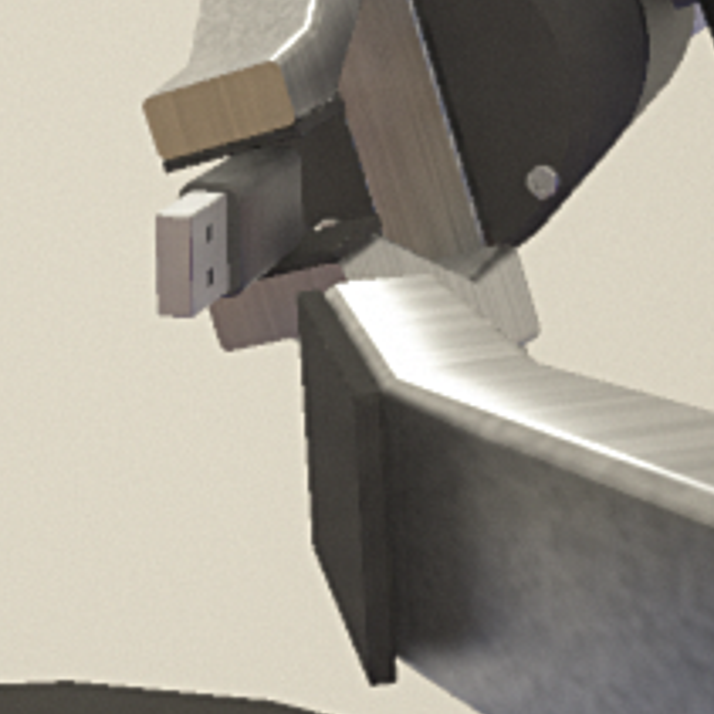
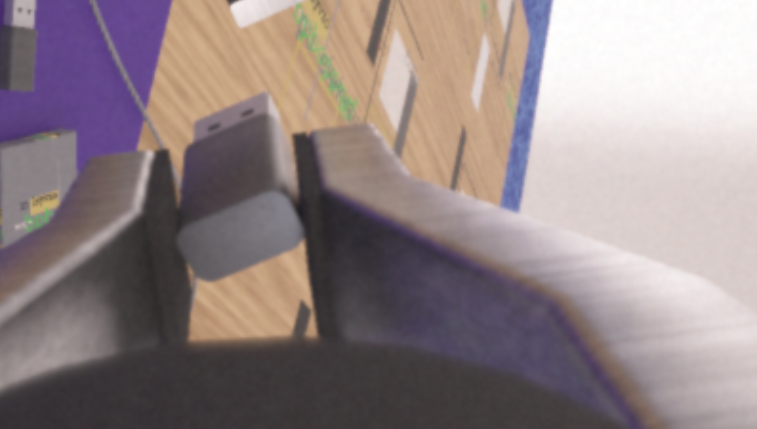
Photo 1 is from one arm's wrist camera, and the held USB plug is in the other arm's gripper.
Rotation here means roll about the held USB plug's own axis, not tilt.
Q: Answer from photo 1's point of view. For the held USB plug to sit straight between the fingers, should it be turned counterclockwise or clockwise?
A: Counterclockwise
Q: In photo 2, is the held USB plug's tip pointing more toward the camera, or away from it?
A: Away
